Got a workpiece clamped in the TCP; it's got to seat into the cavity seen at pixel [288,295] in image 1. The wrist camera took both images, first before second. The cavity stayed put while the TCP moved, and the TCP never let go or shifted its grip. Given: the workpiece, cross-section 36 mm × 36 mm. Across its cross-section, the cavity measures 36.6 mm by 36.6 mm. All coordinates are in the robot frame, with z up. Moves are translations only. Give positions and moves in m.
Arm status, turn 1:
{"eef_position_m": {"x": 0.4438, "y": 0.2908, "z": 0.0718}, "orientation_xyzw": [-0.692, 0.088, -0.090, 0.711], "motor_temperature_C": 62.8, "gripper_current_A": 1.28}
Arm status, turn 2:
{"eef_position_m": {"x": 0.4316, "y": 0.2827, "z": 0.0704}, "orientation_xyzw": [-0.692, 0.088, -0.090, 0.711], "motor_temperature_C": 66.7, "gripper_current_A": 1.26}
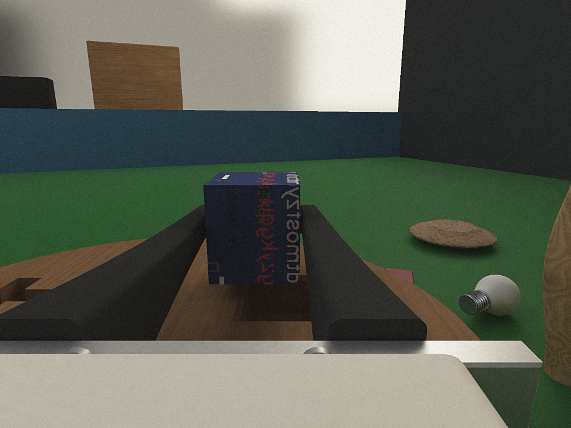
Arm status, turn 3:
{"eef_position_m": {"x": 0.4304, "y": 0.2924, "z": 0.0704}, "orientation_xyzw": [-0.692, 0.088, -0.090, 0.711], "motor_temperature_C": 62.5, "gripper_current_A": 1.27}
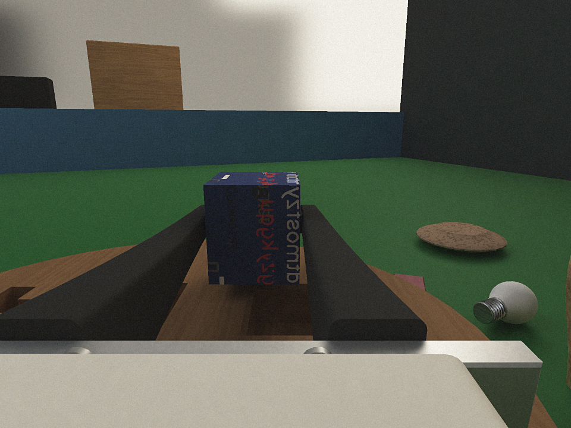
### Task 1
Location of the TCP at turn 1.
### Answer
{"x": 0.4438, "y": 0.2908, "z": 0.0718}
